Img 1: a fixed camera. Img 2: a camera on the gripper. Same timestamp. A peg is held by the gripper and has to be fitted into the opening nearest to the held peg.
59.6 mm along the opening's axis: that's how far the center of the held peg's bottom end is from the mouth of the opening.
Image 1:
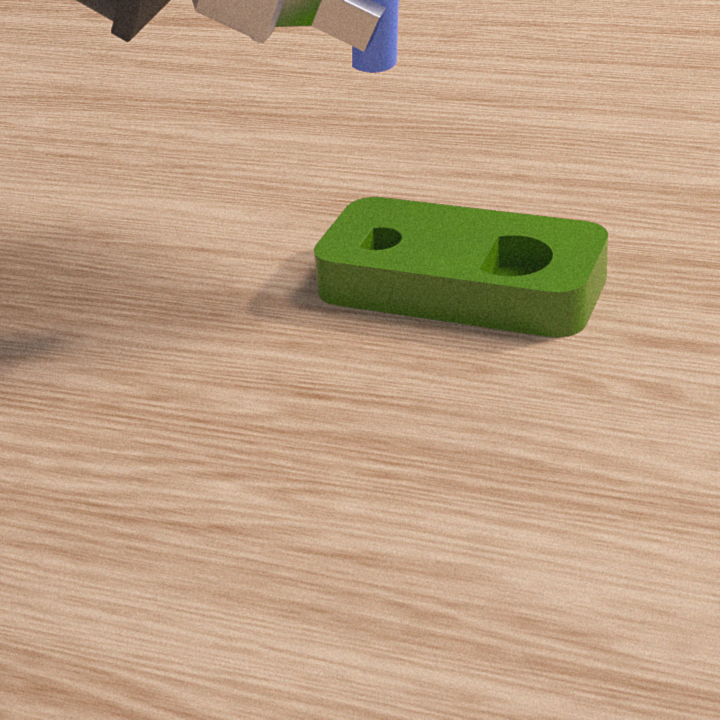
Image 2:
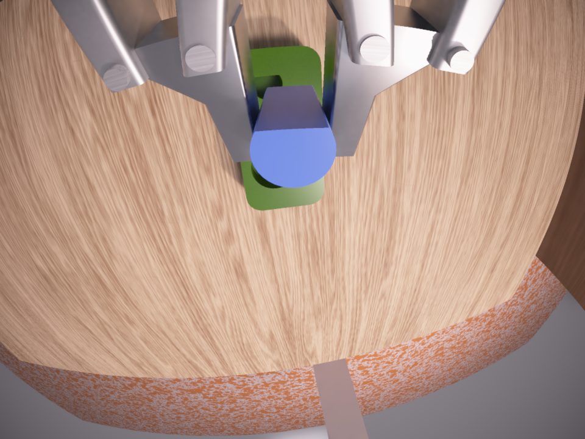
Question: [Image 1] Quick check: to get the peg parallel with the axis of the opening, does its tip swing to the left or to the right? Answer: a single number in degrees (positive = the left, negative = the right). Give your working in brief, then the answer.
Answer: Tip at [372, 59]
10 mm back along its center line: [372, 30]
If it were straight, that would be at [370, 27]
The difference has a component of 2.5 px to the right
At about 3.37 px/mm, that's 2.5 / 3.37 = 0.7 mm
Its back end leans asin(0.7 / 10) = 4° that way, so its tip points to the left
Final answer: -4

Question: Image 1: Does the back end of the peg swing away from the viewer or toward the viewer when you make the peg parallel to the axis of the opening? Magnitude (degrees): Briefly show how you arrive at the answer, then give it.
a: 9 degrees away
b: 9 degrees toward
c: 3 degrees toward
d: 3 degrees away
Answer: If it were straight, the peg would be seen about 68° from end-on
It's seen about 59° from end-on
Its back end leans 68 - 59 = 9° toward the viewer, so its tip points away from the viewer
Final answer: a

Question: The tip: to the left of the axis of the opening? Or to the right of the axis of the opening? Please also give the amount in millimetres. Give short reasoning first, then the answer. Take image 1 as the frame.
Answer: Tip at [372, 59], opening at [378, 238]
Gap along the axis ≈ 59.6 mm
Pushed straight in, it lands at [384, 233]
Its miss has a component of 6.5 px to the right
Scale that way ≈ 3.07 px/mm
Offset = 6.5 / 3.07 = 2.1 mm
Final answer: Right, 2.1 mm

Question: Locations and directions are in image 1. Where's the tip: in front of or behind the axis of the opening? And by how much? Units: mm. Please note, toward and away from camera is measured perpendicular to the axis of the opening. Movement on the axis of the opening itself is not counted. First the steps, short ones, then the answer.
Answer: Tip at [372, 59], opening at [378, 238]
Gap along the axis ≈ 59.6 mm
Pushed straight in, it lands at [384, 233]
Its miss has a component of 4.8 px away from the viewer
Scale that way ≈ 1.5 px/mm
Offset = 4.8 / 1.5 = 3.2 mm
Final answer: Behind, 3.2 mm

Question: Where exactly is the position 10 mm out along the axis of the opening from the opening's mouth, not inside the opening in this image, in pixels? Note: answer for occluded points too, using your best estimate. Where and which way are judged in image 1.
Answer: [376, 211]

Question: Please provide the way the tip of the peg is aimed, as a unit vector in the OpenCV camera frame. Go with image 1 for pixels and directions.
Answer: [0.00, 0.72, 0.69]

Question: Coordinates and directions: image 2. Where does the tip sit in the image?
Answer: [290, 100]

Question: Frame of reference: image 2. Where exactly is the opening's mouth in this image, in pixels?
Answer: [266, 84]

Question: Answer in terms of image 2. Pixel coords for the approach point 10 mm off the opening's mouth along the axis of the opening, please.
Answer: [268, 86]

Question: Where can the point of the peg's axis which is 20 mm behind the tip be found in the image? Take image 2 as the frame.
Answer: [291, 124]

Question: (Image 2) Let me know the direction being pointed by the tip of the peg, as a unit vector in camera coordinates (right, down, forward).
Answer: [-0.02, -0.65, 0.76]

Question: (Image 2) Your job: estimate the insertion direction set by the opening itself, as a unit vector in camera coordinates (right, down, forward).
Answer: [-0.14, -0.54, 0.83]

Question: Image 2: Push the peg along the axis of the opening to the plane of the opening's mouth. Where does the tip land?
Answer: [274, 85]

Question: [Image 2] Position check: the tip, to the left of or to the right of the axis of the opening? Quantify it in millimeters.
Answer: Right, 3.8 mm

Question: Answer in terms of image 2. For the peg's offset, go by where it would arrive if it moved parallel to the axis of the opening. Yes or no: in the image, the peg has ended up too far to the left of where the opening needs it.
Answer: No

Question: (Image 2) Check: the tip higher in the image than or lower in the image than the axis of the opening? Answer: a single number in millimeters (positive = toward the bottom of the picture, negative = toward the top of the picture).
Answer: +0.5
